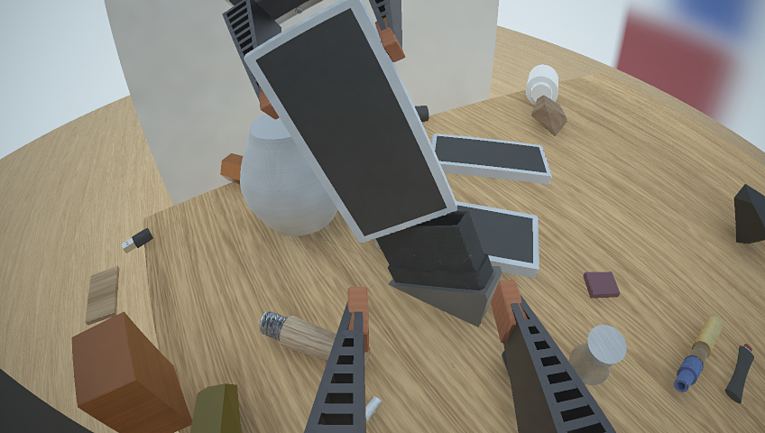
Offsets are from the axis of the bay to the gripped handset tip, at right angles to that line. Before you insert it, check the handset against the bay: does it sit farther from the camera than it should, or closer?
Closer
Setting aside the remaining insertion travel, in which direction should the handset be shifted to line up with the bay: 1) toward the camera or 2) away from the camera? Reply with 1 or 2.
2
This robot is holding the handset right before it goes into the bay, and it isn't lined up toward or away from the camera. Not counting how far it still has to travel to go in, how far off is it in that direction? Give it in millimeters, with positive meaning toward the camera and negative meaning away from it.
+5.5 mm
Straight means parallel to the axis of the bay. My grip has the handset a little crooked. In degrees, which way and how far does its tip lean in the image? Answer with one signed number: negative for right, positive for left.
-3°
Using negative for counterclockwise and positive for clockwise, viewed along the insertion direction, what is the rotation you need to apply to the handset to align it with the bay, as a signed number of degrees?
+30°
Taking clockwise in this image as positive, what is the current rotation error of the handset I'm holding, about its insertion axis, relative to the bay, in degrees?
-30°
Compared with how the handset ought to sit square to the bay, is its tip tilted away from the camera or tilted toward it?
Away from the camera
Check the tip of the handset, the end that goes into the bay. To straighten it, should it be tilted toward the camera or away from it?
Toward the camera
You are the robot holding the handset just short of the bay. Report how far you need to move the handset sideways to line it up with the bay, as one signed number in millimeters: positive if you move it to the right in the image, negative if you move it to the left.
+5.1 mm
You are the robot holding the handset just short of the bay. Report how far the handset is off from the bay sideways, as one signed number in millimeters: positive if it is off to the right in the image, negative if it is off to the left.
-5.1 mm
